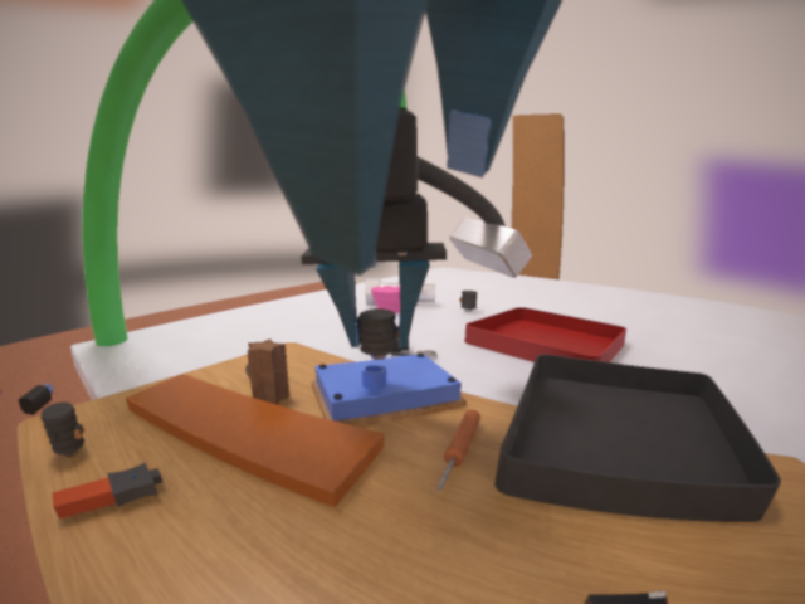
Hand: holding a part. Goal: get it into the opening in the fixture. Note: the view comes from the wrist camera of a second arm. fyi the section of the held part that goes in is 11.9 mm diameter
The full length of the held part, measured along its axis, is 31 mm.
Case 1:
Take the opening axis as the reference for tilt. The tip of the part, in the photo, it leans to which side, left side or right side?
right
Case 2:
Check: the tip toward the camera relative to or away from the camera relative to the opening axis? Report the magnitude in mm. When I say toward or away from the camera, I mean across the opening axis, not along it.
Hard to tell from this view: probably between 9.0 mm toward and 1.0 mm away. A closer look or another angle would help.
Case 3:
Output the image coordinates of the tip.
(378, 356)
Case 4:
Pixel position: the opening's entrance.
(374, 368)
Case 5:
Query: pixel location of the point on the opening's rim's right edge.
(382, 368)
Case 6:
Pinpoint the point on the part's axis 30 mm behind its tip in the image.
(376, 315)
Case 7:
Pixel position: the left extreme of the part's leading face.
(370, 357)
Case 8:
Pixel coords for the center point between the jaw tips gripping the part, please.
(379, 344)
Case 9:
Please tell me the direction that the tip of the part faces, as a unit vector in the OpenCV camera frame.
[0.02, 0.96, 0.28]
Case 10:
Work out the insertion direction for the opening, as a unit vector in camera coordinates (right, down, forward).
[-0.02, 0.98, 0.20]
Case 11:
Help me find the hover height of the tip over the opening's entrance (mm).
10.2 mm
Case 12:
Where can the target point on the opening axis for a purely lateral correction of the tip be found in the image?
(373, 354)
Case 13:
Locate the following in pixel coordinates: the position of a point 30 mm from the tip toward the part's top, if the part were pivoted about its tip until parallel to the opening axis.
(378, 314)
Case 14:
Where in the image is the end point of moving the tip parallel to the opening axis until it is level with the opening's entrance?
(378, 370)
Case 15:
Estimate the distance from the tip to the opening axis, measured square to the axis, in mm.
4.9 mm
